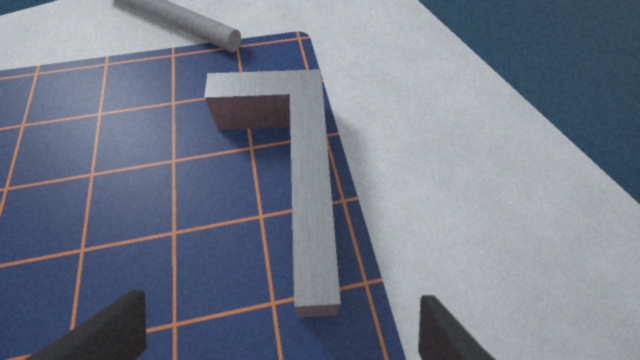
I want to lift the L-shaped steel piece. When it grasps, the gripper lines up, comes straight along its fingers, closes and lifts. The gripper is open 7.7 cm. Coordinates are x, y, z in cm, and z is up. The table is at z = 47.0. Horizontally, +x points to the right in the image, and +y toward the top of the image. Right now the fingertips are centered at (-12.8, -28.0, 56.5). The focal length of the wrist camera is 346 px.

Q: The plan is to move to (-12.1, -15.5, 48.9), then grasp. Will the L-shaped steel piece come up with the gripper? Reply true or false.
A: true

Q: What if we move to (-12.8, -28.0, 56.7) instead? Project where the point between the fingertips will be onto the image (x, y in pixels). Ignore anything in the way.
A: (282, 322)

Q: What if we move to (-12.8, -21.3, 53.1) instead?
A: (296, 178)

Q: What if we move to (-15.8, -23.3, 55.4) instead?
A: (212, 192)

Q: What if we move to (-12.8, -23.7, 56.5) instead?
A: (289, 187)
